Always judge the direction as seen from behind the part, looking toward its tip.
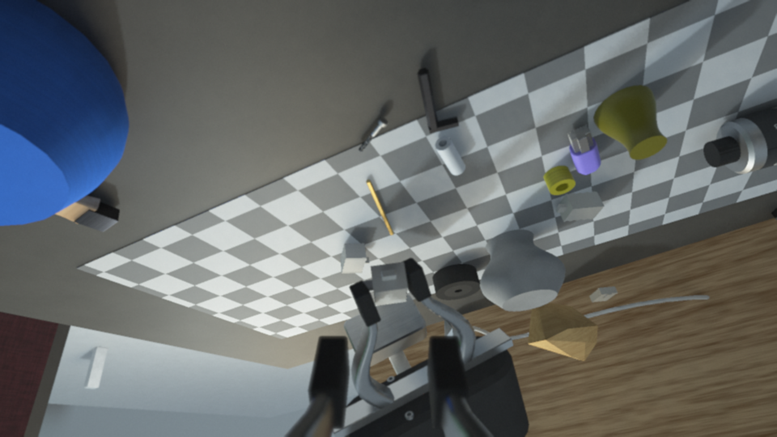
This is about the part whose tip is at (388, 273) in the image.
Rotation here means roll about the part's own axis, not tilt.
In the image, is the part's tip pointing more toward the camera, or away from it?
toward

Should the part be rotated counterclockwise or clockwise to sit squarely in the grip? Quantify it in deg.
clockwise, 18 degrees
